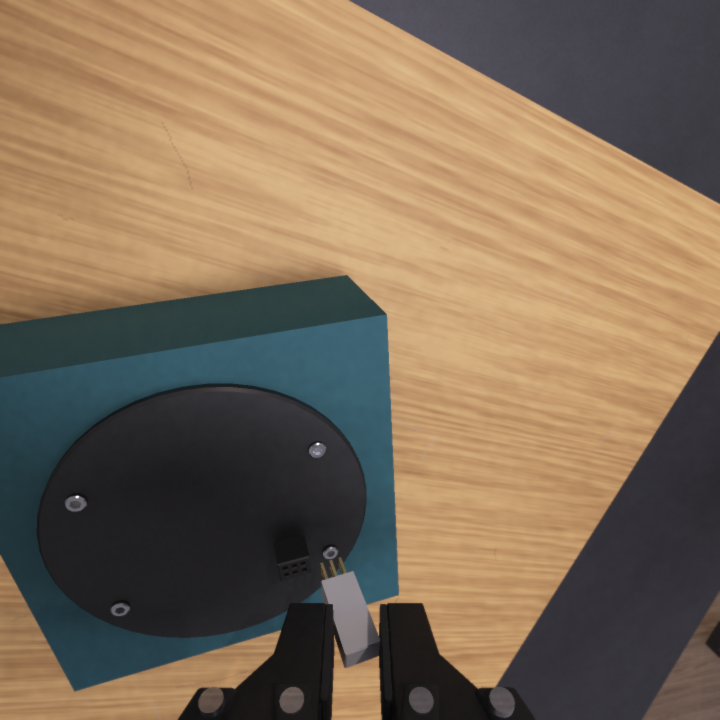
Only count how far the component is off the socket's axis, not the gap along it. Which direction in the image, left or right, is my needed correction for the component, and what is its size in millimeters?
Left, 9.7 mm
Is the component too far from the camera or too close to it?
Too close to the camera, by 4.1 mm.
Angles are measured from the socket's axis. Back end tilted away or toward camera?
away
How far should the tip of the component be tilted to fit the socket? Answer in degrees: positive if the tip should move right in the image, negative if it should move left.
+4°
